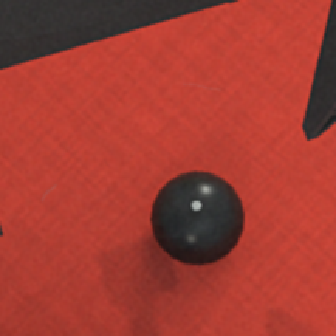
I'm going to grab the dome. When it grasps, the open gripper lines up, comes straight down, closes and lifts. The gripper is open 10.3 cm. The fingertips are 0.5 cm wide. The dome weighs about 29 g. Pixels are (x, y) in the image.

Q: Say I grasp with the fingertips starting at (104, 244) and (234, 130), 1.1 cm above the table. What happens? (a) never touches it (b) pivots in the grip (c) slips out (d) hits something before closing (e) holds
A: c
